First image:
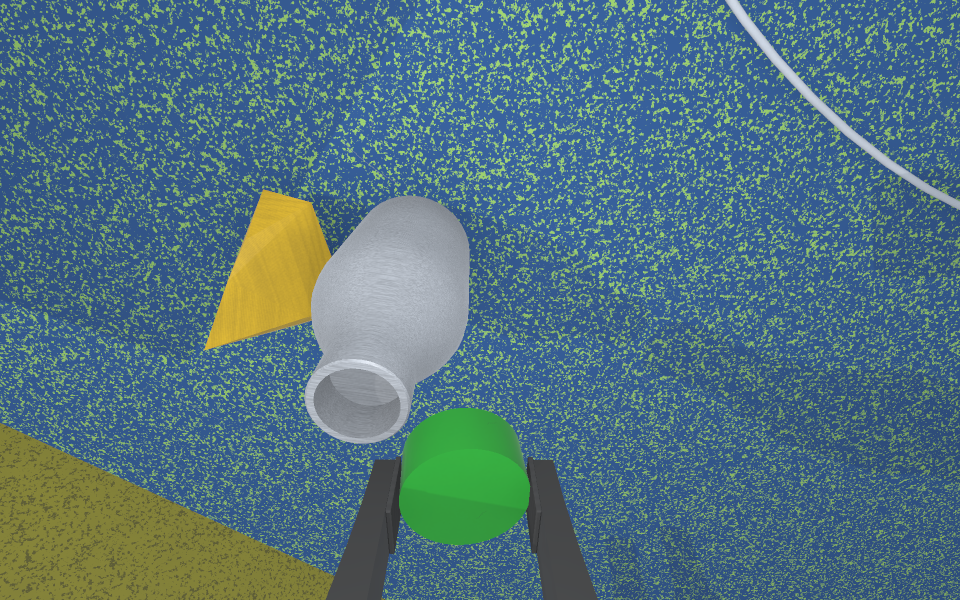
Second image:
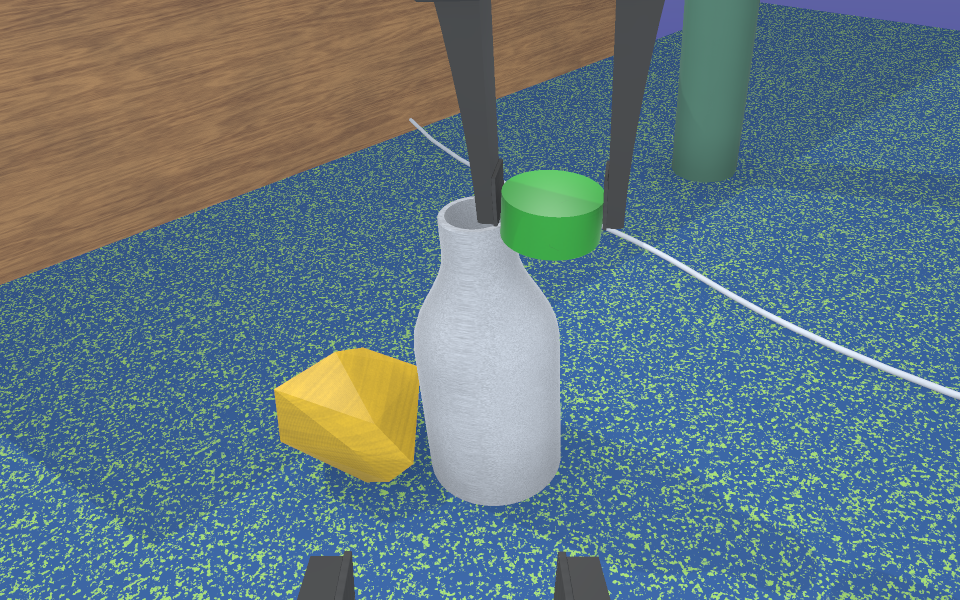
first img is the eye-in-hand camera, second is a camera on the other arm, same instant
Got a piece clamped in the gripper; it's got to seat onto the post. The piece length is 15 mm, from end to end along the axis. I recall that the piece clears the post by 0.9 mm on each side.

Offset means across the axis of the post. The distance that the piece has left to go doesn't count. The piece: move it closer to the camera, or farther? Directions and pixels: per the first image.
Closer

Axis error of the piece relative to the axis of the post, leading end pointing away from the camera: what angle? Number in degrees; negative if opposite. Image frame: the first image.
1

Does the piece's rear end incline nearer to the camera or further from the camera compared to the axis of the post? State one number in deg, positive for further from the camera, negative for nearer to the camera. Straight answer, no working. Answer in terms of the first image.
-1

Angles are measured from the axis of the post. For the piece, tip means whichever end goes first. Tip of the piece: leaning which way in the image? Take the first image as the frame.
Left

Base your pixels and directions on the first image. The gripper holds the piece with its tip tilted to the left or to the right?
The tip is tilted to the left.

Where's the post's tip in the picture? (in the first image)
[357, 404]

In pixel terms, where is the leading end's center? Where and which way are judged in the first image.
[461, 454]

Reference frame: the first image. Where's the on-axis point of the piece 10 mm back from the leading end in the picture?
[464, 484]

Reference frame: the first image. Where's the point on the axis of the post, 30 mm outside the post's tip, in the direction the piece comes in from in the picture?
[320, 504]

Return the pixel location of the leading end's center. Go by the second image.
[549, 234]

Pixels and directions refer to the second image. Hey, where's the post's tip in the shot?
[476, 213]

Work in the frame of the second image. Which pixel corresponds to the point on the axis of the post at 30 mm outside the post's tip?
[469, 128]

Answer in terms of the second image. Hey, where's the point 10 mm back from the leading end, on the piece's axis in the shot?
[552, 206]

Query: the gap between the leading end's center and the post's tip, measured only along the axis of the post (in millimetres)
1.4

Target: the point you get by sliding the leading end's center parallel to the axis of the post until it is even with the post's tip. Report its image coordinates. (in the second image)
[550, 238]

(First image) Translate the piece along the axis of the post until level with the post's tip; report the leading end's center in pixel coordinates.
[462, 450]
